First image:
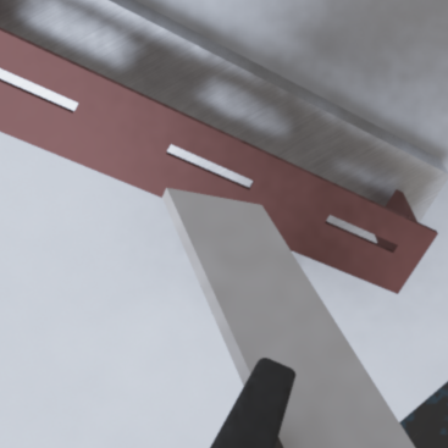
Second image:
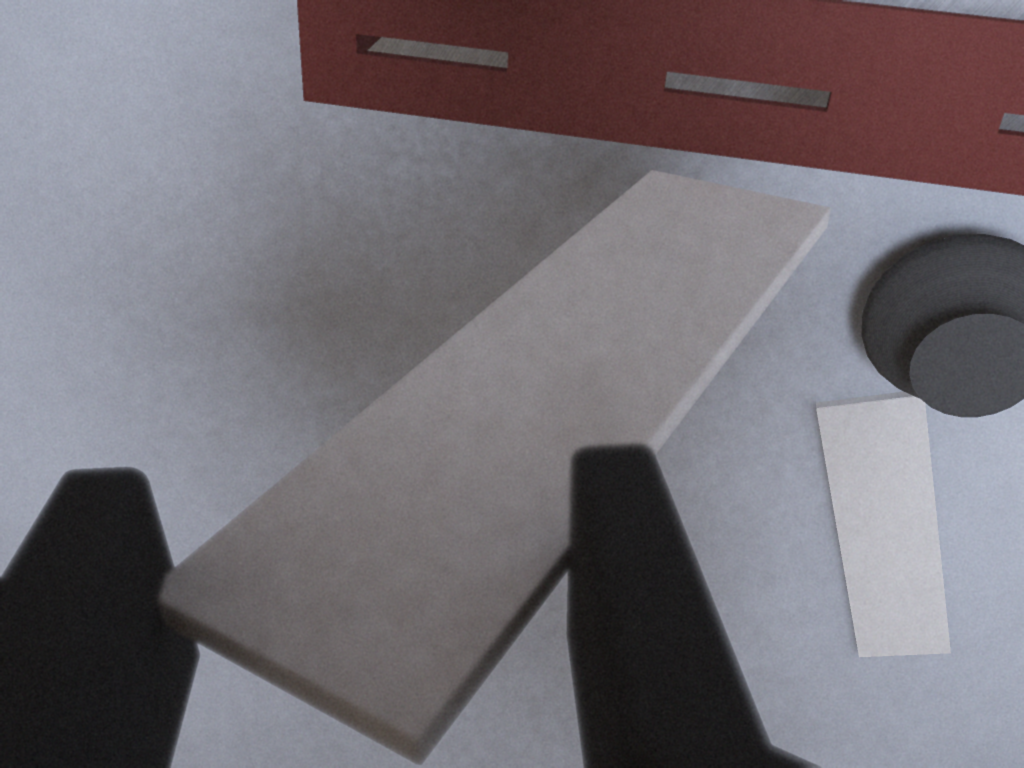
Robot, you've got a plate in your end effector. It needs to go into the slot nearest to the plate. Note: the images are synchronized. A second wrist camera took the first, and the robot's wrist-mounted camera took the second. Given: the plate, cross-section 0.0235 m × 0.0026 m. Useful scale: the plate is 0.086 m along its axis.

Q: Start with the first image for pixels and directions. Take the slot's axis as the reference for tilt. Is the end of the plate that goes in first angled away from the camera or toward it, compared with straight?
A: toward
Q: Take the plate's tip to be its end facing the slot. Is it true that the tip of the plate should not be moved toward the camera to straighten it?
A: Yes
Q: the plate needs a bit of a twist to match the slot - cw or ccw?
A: cw
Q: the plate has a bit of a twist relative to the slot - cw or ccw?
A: ccw
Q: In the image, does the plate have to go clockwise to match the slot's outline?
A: Yes.
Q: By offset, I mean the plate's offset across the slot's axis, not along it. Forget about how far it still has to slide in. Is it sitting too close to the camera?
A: Yes
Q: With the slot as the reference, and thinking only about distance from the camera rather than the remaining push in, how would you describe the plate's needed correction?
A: Further from the camera
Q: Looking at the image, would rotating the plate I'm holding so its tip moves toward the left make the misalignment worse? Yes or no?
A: Yes
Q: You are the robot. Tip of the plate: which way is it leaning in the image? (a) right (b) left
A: b
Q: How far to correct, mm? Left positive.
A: 1.6 mm
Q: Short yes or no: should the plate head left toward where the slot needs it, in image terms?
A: Yes
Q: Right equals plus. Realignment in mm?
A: -1.6 mm
